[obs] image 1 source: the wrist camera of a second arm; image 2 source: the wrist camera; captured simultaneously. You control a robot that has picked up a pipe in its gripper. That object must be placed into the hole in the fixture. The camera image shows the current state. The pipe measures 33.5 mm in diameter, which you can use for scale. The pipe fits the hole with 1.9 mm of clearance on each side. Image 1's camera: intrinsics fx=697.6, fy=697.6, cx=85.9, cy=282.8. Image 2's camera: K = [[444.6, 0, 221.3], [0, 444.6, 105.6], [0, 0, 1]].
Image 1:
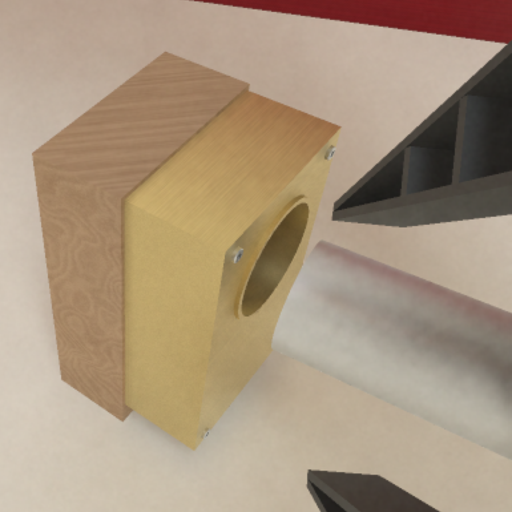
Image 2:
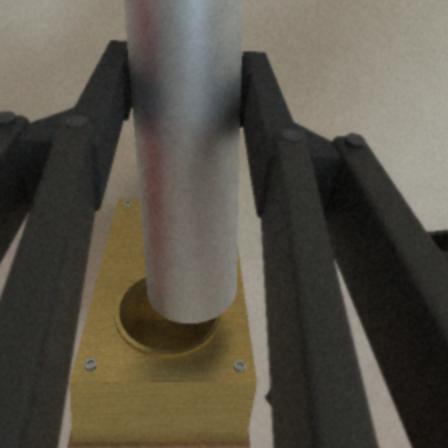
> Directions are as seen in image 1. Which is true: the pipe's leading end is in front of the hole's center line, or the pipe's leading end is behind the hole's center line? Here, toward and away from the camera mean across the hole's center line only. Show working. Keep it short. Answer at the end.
Image 1: tip at x=298, y=295, hole at x=275, y=260
Image 2: tip at x=192, y=286, hole at x=168, y=307
Let g be the gap along the axis, d the offset away from image 1's camera, and s the offset downward in image 1
s ≈ 5.9 mm
In image 1 it looks 9.8 mm out along the axis: 0.97 g + 0.24 d = 9.8
In image 2 it looks 8.3 mm across the axis (right is positive): -0.66 d + 0.75 s = 8.3
Solving: g = 11.6 mm, d = -5.9 mm
=> in front

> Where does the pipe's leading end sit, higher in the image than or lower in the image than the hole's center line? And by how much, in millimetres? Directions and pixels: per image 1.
5.9 mm lower

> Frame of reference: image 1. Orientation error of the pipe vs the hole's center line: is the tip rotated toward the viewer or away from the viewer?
toward
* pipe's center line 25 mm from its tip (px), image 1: x=387, y=333
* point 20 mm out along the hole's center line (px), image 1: x=339, y=292
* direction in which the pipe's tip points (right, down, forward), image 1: [-0.83, -0.40, 0.40]
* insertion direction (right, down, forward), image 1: [-0.77, -0.46, 0.44]
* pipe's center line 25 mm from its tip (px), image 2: x=190, y=232
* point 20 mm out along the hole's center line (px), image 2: x=171, y=266
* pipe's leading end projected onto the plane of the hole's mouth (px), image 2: x=190, y=309
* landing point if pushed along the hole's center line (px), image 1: x=261, y=276

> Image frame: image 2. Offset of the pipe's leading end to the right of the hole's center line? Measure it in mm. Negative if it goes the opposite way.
8.3

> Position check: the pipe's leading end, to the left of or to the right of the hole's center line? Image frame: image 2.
right
